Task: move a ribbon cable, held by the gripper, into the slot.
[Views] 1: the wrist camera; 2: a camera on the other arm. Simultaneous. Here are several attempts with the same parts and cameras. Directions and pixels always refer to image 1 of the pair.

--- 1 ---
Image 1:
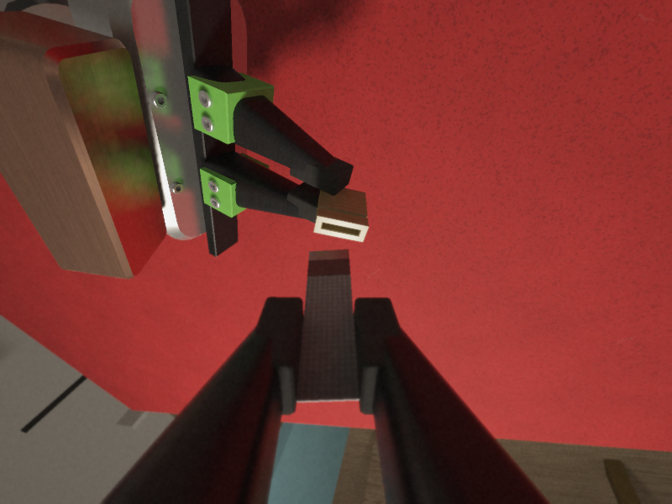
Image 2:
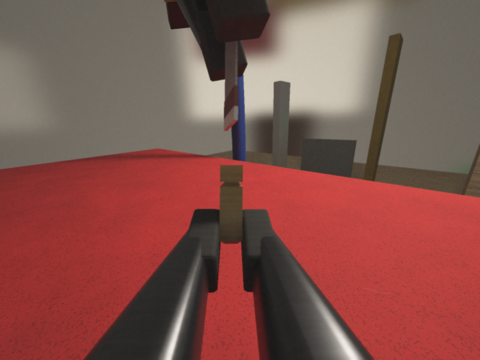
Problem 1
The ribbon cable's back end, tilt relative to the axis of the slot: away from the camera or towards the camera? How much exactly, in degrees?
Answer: Away, 1 degree
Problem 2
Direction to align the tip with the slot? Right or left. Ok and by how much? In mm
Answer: Right, 3 mm

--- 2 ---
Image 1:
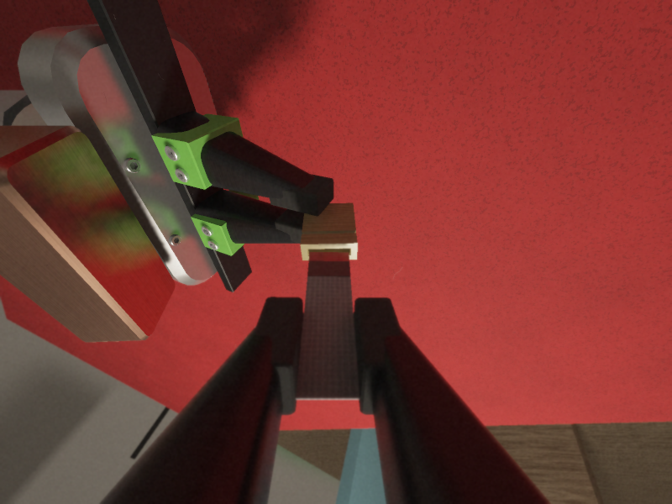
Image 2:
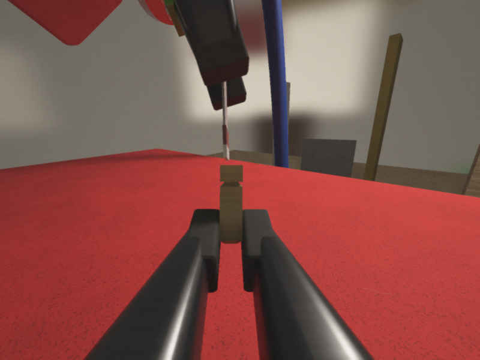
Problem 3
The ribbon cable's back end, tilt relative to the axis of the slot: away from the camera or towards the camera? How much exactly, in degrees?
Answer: Towards, 2 degrees
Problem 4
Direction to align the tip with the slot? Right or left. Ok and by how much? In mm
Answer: 0 mm

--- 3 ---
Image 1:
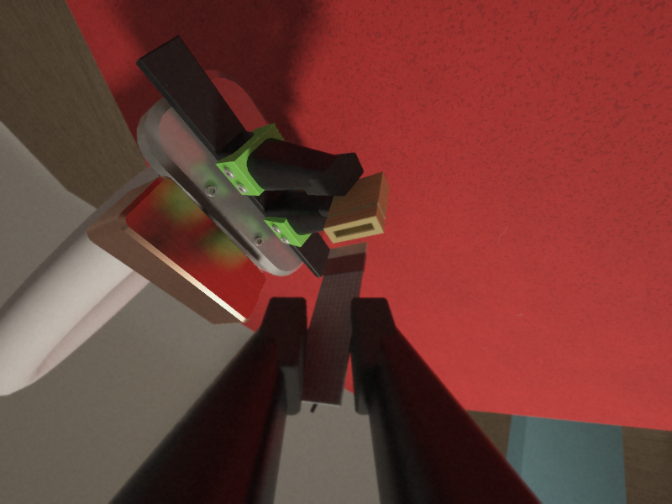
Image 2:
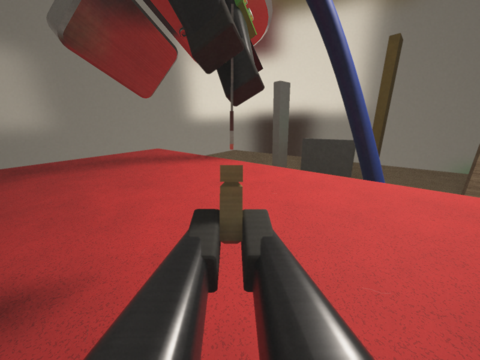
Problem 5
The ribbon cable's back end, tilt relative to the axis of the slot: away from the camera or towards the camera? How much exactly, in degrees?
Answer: 0 degrees
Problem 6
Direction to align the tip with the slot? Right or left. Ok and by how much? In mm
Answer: 0 mm

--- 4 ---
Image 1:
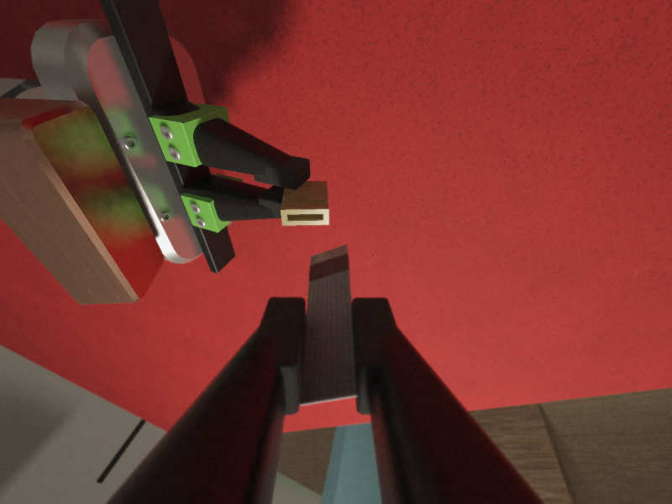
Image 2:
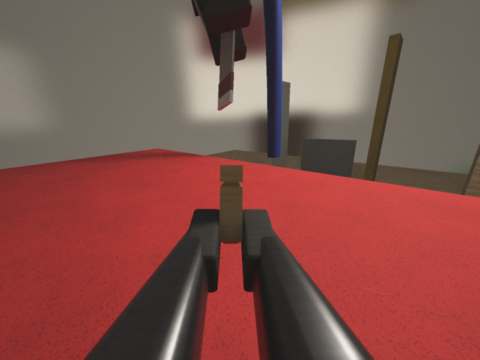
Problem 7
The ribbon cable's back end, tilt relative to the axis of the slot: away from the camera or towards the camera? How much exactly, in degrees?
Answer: Away, 2 degrees
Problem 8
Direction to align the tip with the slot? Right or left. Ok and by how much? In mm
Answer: Left, 8 mm

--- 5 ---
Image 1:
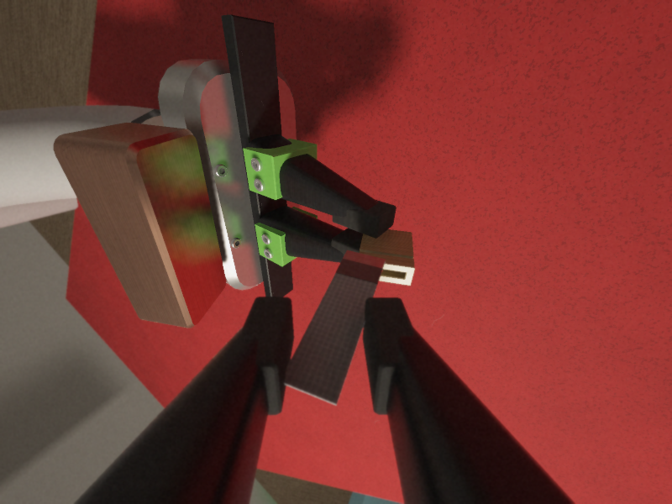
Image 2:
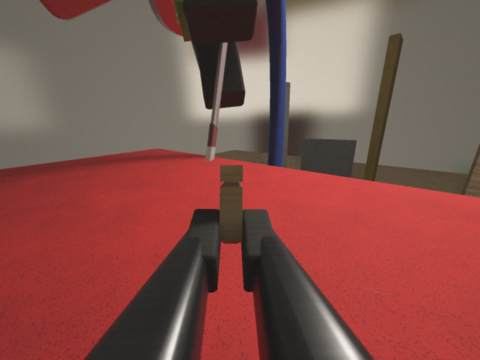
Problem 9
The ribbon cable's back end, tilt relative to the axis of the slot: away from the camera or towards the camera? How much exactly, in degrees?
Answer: Away, 8 degrees
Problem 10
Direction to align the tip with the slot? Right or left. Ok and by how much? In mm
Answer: Right, 6 mm
